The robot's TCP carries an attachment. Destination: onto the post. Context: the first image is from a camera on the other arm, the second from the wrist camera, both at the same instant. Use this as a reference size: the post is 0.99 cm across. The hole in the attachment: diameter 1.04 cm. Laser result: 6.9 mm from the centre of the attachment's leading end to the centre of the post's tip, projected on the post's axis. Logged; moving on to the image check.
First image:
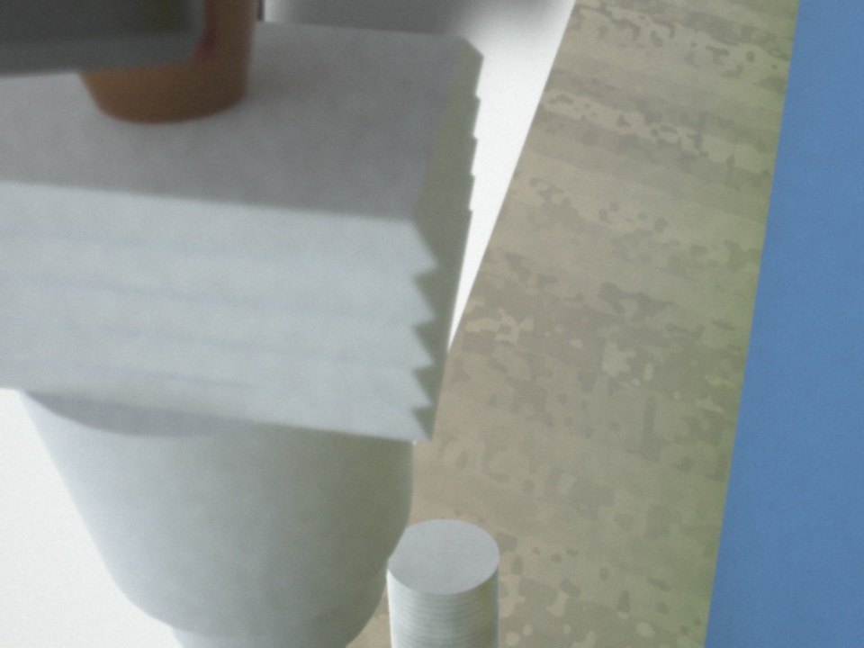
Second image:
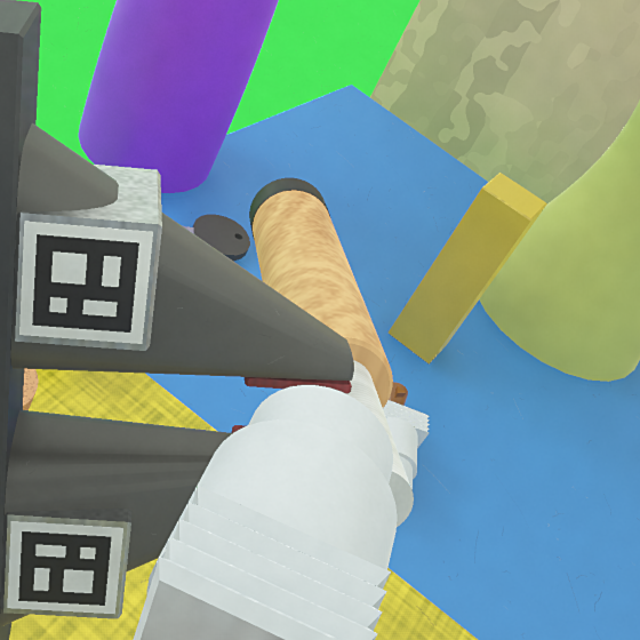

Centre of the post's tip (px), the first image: (442, 554)
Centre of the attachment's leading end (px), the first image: (277, 568)
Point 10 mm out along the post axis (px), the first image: (438, 456)
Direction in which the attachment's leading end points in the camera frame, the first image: [-0.02, 0.74, 0.67]
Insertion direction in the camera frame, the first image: [0.03, 0.92, 0.38]
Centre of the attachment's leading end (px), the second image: (319, 447)
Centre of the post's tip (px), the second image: (372, 502)
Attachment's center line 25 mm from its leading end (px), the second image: (258, 611)
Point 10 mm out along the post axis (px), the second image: (389, 559)
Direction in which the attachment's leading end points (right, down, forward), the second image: [0.34, -0.37, 0.86]
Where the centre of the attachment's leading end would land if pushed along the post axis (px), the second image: (311, 412)
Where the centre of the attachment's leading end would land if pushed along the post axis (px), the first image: (287, 641)
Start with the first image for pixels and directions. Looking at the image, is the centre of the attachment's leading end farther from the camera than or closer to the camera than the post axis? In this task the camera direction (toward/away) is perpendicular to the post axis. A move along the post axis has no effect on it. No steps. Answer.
Closer
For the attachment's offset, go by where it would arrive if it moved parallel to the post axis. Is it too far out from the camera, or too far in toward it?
Too far in toward the camera, 7.8 mm.
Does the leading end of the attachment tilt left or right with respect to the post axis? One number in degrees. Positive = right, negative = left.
-0.6
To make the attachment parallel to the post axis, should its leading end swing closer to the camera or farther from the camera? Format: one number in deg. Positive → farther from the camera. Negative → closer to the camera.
-20.1
